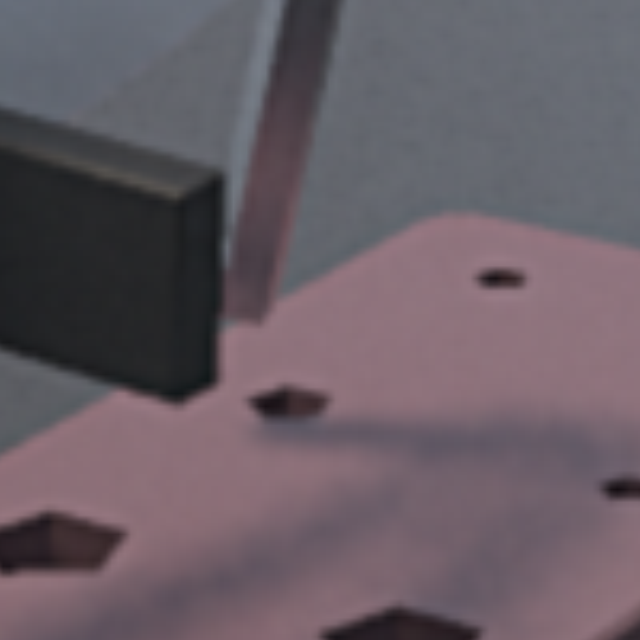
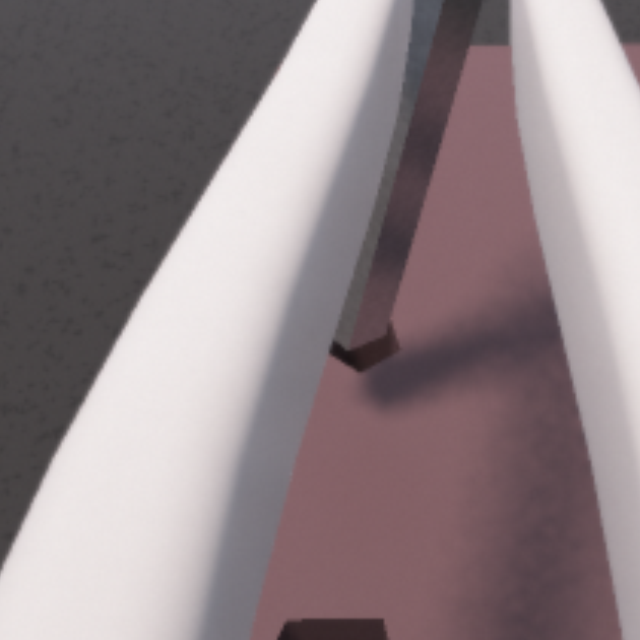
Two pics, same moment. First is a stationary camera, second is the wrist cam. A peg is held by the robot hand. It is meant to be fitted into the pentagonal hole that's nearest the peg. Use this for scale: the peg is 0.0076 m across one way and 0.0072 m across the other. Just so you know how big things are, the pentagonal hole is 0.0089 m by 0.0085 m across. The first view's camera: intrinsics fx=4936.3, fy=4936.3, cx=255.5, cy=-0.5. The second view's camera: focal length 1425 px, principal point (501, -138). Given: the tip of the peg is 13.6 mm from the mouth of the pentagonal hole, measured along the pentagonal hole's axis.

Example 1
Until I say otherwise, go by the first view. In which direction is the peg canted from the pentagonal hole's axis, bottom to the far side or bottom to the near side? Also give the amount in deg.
Far side, 8°

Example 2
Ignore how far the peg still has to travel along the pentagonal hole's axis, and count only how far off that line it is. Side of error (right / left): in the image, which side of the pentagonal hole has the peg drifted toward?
Left

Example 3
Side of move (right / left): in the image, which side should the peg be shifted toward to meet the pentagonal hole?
Right

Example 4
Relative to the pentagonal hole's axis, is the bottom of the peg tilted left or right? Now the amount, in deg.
Left, 12°

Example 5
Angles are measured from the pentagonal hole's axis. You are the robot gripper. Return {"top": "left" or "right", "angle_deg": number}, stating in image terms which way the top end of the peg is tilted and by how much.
{"top": "right", "angle_deg": 12}

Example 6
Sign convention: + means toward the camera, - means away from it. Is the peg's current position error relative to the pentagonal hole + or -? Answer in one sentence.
The error is +.

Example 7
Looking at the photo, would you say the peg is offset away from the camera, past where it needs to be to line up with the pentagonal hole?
No
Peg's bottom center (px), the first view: (238, 305)
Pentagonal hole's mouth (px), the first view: (289, 403)
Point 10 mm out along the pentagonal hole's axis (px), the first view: (288, 310)
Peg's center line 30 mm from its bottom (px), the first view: (297, 35)
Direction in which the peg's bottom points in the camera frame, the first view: [-0.19, 0.88, 0.43]
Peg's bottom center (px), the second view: (351, 320)
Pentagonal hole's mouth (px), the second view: (363, 340)
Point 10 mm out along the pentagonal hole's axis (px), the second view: (358, 280)
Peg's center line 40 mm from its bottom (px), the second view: (430, 27)
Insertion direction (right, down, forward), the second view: [0.01, 0.86, 0.51]
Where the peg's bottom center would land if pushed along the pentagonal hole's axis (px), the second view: (359, 405)
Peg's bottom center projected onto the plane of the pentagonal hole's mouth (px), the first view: (240, 433)
